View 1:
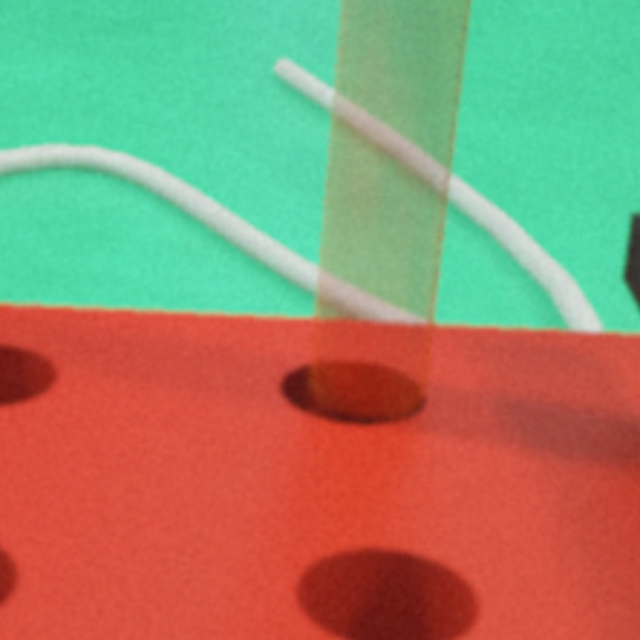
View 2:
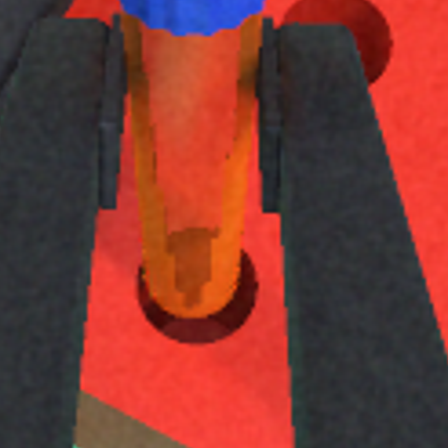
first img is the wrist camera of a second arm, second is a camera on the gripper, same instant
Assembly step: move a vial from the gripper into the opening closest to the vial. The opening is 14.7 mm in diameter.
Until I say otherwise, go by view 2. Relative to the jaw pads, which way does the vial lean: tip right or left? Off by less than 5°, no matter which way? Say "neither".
neither
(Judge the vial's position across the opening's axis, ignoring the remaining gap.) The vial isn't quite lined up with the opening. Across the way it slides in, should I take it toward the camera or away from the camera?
toward
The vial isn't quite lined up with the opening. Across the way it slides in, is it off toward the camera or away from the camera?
away
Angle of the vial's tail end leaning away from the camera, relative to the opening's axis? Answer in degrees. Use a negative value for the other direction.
0
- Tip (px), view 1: x=366, y=394
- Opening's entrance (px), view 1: x=353, y=391
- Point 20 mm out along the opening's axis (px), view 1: x=370, y=201
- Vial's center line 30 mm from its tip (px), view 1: x=395, y=101
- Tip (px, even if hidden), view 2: x=191, y=274
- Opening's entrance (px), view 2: x=197, y=285
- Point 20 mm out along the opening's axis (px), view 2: x=198, y=238
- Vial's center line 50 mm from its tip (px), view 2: x=191, y=135
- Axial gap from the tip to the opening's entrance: 0 mm
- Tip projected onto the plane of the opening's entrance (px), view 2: x=191, y=274
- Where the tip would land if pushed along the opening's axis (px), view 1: x=366, y=396
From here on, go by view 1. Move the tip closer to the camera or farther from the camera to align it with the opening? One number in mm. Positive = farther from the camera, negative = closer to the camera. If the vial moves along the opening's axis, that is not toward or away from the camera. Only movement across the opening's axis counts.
1
